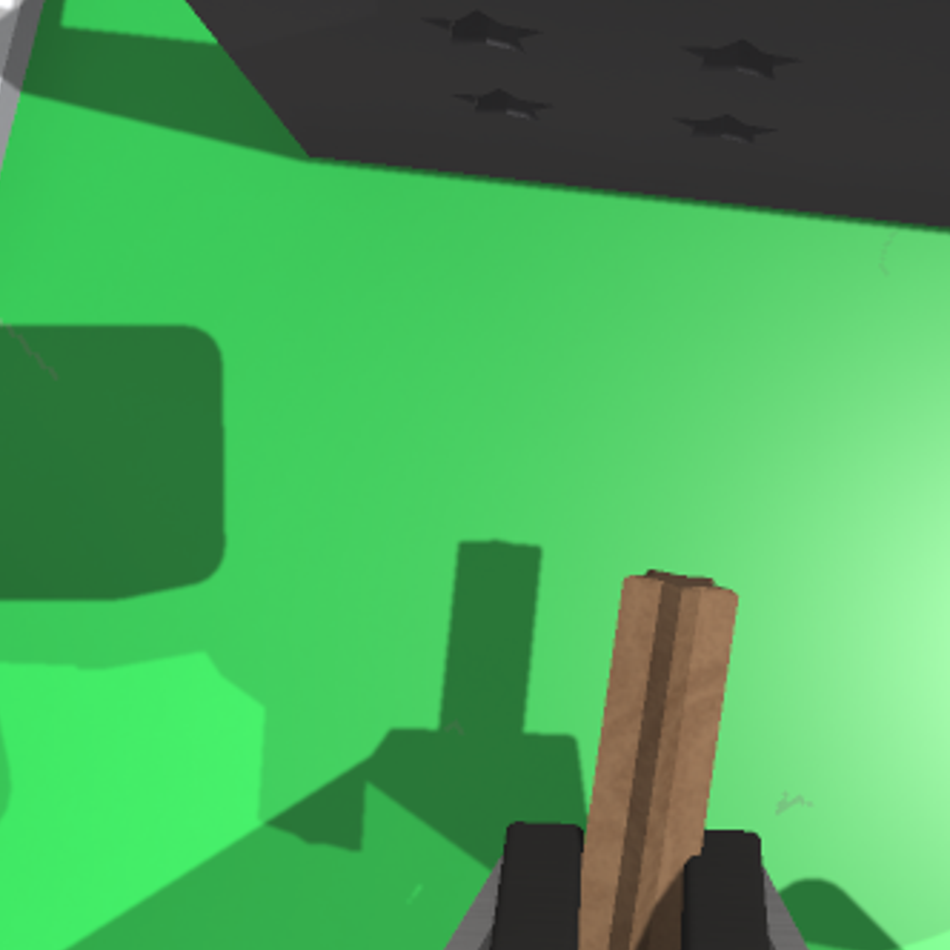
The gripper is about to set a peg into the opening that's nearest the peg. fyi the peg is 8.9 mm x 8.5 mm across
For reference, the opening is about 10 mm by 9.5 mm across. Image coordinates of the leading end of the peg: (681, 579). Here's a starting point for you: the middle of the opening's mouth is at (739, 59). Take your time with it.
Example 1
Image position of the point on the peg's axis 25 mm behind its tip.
(634, 898)
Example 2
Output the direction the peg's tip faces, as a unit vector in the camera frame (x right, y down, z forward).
[0.14, -0.99, -0.02]
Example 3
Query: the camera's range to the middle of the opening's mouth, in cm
13.2 cm
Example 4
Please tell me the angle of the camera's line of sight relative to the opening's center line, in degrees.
72°
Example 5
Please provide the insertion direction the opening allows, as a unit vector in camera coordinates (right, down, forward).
[0.11, -0.99, 0.13]
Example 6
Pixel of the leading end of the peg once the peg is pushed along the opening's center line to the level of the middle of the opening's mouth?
(737, 66)
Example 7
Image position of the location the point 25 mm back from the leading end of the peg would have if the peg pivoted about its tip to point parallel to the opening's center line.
(645, 913)
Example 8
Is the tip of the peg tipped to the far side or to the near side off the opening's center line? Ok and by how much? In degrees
near side, 9°
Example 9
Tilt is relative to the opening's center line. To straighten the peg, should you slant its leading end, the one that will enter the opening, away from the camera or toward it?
away
